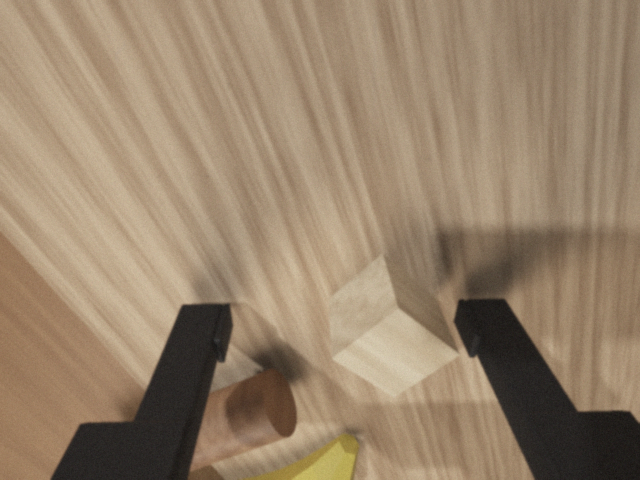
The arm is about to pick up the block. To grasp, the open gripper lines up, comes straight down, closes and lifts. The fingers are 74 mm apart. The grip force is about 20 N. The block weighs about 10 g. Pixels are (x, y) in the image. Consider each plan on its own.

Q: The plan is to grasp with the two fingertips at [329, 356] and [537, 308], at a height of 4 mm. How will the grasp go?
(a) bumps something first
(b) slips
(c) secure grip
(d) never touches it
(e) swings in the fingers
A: b

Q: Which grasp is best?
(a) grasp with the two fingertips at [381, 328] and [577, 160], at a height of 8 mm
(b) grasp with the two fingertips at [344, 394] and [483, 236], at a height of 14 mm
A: (b)

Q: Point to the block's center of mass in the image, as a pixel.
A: [388, 324]
